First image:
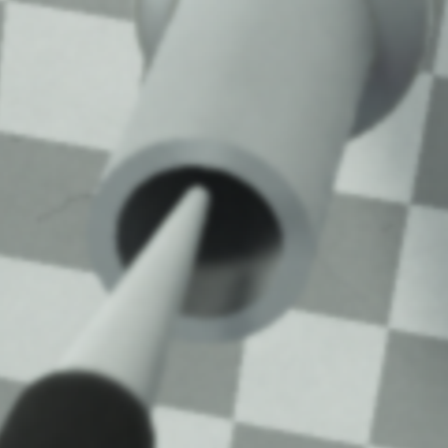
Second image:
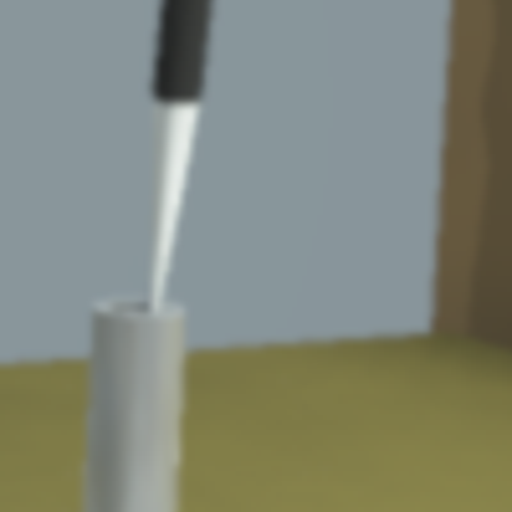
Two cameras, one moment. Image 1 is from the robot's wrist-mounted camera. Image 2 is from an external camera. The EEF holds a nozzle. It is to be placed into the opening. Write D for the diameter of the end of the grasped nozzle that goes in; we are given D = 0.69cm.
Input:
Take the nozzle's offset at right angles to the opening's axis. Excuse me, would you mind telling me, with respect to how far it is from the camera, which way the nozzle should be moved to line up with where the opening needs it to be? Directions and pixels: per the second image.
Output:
Farther from the camera

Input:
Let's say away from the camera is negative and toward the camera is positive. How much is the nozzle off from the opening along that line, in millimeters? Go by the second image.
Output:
+2 mm

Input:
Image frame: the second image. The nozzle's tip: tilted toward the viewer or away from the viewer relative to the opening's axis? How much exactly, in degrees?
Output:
Away, 2°

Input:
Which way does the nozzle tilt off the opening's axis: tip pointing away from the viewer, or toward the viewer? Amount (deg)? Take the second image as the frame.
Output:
Away, 2°

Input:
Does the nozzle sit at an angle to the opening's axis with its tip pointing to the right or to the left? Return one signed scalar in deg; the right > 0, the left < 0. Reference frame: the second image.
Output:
-3

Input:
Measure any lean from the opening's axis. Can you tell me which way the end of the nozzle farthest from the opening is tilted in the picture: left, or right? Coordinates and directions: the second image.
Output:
Right
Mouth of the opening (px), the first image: [199, 242]
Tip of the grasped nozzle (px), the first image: [198, 198]
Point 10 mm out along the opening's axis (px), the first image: [174, 311]
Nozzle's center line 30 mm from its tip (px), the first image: [104, 390]
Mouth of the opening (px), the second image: [139, 308]
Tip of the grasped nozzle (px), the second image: [153, 310]
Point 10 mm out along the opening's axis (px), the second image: [142, 249]
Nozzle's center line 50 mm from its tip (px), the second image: [185, 12]
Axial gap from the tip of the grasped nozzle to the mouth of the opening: 0 mm
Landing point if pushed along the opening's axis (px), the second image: [153, 311]
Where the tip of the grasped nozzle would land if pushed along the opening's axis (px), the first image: [198, 197]
